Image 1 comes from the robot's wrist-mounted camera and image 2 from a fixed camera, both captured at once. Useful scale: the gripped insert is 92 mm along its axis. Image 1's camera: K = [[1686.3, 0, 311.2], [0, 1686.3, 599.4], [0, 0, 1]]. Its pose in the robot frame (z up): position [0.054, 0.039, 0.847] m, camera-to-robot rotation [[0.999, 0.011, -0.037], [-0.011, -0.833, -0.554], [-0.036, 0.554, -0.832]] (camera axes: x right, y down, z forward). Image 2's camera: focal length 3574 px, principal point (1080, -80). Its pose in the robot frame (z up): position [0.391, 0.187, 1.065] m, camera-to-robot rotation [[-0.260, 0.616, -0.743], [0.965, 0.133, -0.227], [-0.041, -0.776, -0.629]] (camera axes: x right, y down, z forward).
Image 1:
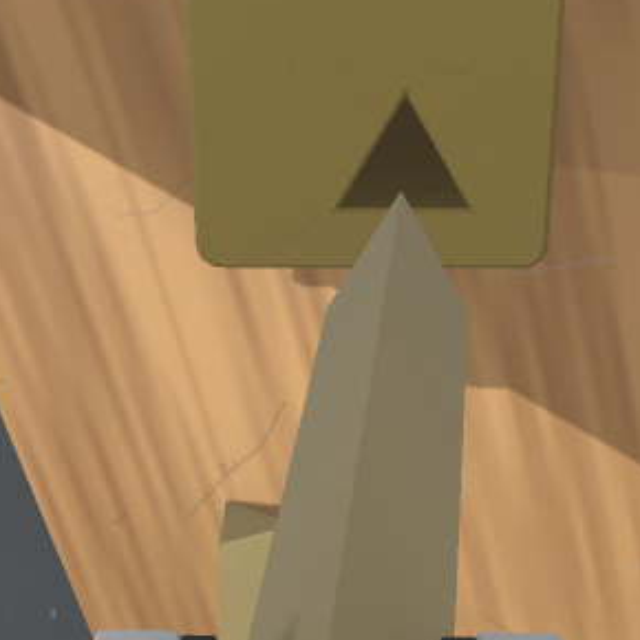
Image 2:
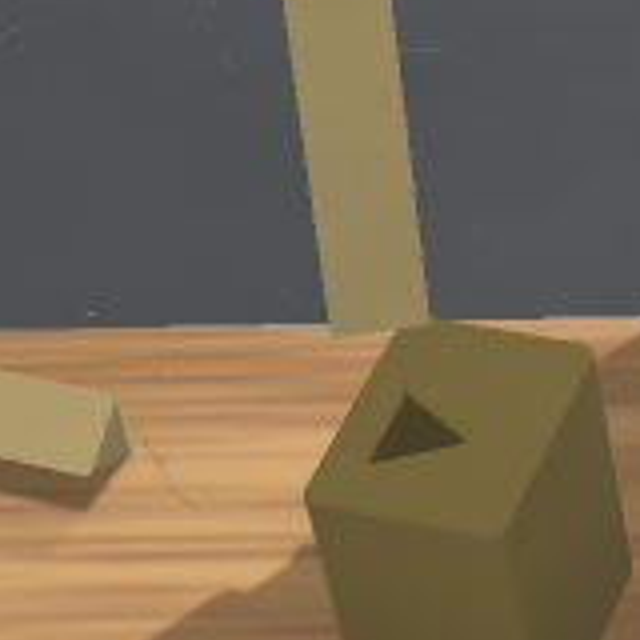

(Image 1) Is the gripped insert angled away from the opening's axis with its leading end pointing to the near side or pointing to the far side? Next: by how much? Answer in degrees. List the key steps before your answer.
If it were straight, the gripped insert would be seen about 23° from end-on
It's seen about 20° from end-on
Its back end leans 23 - 20 = 3° to the near side, so its leading end points to the far side
Answer: far side, 3 degrees
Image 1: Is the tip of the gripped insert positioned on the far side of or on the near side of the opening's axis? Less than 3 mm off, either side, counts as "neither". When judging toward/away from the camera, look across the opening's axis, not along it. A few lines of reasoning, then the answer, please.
Image 1: leading end at (398, 270), opening at (404, 172)
Image 2: leading end at (378, 315), opening at (412, 431)
Let g be the gap along the axis, d the offset away from image 1's camera, and s the offset to the right in image 1
s ≈ -0.9 mm
In image 1 it looks 9.6 mm out along the axis: 0.33 g + 0.94 d + 0.01 s = 9.6
In image 2 it looks 18.1 mm out along the axis: 0.7 g + 0.36 d - 0.62 s = 18.1
Solving: g = 24.2 mm, d = 1.7 mm
Answer: neither
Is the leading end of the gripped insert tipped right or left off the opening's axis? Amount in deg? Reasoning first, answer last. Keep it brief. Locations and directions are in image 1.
Leading end at (398, 270)
50 mm back along its center line: (365, 495)
If it were straight, that would be at (403, 522)
The difference has a component of 36.3 px left
At about 12.98 px/mm, that's 36.3 / 12.98 = 2.8 mm
Its back end leans asin(2.8 / 50) = 3° that way, so its leading end points right
Answer: right, 3 degrees
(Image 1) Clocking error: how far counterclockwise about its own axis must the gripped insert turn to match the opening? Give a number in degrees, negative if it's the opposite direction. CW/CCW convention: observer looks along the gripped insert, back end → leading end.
1
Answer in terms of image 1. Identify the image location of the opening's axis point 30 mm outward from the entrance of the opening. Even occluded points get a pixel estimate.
(407, 277)
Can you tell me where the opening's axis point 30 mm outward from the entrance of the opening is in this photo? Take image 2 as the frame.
(380, 293)
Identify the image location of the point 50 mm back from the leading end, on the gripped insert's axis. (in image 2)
(344, 55)
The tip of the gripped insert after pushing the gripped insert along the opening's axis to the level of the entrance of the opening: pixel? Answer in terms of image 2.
(404, 426)
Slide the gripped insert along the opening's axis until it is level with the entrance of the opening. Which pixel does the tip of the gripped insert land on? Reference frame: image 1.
(397, 186)
